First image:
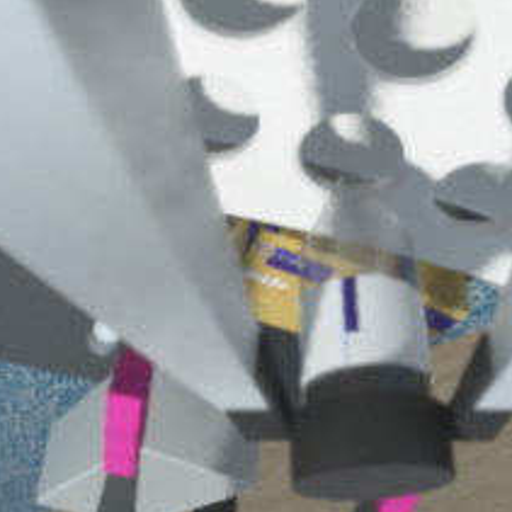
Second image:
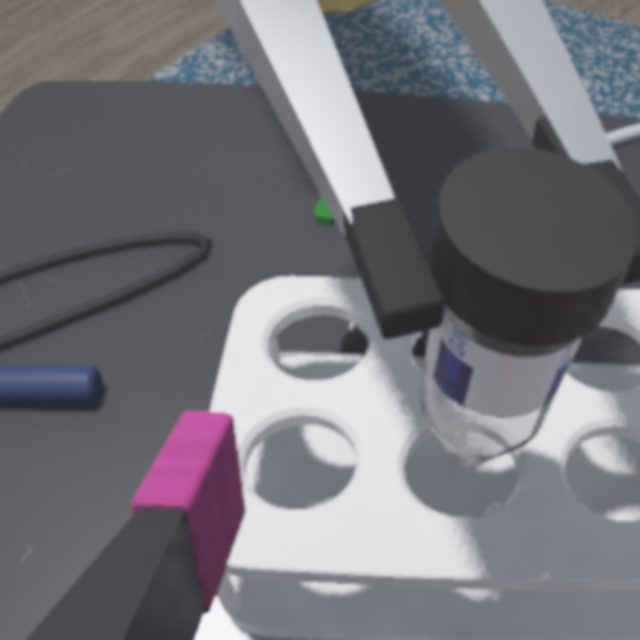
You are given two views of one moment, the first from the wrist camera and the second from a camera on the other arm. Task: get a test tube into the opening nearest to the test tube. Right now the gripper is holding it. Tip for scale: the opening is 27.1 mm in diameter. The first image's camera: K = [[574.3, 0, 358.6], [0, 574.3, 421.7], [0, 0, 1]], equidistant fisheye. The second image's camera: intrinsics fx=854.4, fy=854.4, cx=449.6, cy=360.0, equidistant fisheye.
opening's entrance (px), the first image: (351, 160)
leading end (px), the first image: (351, 179)
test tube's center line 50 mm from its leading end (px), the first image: (365, 361)
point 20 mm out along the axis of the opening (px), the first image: (350, 214)
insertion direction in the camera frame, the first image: [0.00, -0.91, 0.42]
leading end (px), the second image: (466, 455)
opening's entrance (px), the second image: (461, 464)
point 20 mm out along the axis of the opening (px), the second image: (466, 411)
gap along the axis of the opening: 6 mm
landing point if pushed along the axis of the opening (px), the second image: (464, 469)
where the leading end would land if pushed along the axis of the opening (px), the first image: (352, 165)
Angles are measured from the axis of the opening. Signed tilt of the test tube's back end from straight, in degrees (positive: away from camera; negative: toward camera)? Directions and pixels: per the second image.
-5°
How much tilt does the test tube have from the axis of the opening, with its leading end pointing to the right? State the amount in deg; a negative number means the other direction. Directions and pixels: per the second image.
-6
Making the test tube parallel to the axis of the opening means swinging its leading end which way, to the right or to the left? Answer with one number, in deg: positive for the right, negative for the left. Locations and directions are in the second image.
6
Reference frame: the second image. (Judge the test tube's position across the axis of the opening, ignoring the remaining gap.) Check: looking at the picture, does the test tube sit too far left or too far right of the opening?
Too far right
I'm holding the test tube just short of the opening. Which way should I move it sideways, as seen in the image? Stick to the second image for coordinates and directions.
Left.
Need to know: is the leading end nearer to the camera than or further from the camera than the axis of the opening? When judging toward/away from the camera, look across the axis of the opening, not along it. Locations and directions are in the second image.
nearer
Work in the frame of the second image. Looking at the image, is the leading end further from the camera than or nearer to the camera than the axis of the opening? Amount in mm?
nearer, 1 mm
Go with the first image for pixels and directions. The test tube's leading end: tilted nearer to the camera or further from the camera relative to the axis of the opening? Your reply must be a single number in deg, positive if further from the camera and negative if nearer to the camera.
-7
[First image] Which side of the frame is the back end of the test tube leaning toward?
Right
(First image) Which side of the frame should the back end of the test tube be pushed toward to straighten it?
Left
